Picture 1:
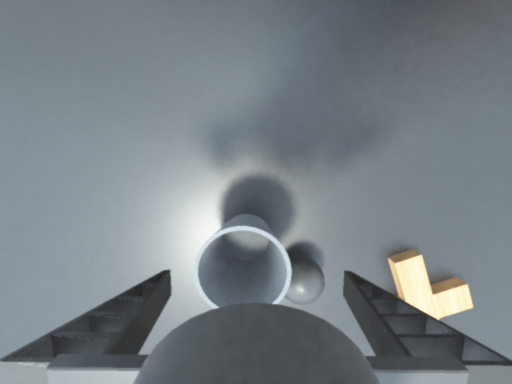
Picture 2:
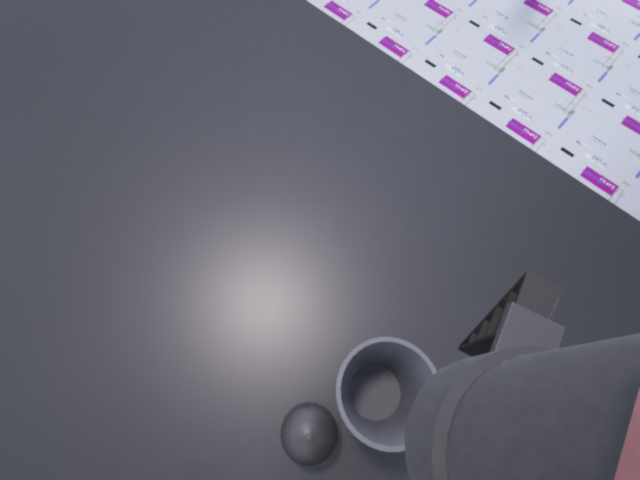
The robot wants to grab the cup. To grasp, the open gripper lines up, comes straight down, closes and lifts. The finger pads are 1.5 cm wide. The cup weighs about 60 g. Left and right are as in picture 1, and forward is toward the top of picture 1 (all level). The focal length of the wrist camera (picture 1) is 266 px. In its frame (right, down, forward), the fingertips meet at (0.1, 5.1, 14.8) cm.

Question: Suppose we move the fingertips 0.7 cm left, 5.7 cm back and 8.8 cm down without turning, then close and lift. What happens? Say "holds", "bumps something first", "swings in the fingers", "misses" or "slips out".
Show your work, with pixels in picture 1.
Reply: Open fingertips: (197, 292) and (301, 292)
Their height above the table: 5.5 cm
Way in: clear.
The fingers overlap it by 2.8 cm from their tips.
They meet a corner or a slope.
That's too steep for friction to hold.
Answer: slips out

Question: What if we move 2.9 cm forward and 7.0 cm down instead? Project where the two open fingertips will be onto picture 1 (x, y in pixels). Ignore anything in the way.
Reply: (197, 204) and (317, 204)

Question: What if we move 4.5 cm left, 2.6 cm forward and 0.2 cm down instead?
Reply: (88, 236) and (262, 237)

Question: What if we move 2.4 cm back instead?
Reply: (173, 320) and (341, 321)

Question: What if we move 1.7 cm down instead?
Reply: (180, 268) and (334, 268)

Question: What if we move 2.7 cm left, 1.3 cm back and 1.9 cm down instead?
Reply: (139, 286) and (289, 287)

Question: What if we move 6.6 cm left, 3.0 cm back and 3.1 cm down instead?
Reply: (92, 299) and (230, 300)

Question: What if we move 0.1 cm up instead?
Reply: (170, 282) and (343, 283)

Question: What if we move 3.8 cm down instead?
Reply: (188, 255) and (326, 255)
